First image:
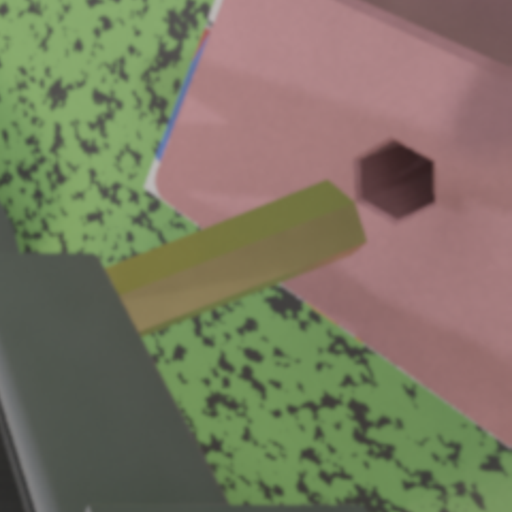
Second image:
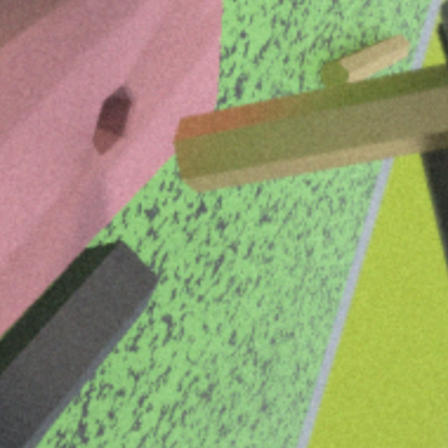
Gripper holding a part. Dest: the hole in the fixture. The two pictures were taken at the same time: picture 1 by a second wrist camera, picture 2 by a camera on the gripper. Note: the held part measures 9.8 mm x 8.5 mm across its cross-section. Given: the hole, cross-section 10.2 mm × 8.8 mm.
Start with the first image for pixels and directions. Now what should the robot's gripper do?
Tilt the part's back end 28.7° closer to the camera, pivoting on its tip. Turn it 5.7° clockwise, as seen from its back end. Move the part 0.0017 m up in the image and 0.0007 m farther from the camera. Then guide it straight in.
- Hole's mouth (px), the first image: x=393, y=181
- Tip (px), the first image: x=339, y=217
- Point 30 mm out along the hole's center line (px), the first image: x=225, y=244
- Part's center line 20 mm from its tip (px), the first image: x=176, y=282
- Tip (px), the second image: x=188, y=155
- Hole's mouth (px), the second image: x=114, y=121
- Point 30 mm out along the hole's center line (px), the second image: x=321, y=196
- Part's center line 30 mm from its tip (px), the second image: x=420, y=110
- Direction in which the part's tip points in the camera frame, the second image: [-0.92, 0.22, 0.33]
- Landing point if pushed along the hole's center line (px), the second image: x=107, y=125
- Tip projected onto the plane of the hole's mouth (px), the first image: x=405, y=192
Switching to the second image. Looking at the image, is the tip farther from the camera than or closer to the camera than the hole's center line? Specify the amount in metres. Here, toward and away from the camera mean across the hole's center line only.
Closer, 0.0017 m
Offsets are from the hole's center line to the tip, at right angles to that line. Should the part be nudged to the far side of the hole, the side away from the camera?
Yes
